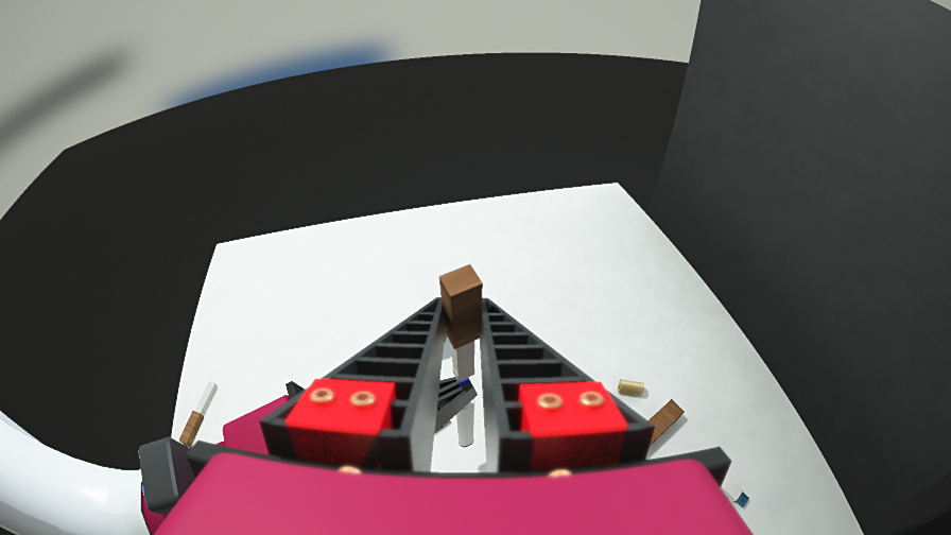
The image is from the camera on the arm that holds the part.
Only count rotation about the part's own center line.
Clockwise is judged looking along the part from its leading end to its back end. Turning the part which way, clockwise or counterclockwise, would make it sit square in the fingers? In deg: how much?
Counterclockwise, 27°

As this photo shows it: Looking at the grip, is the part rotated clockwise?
No
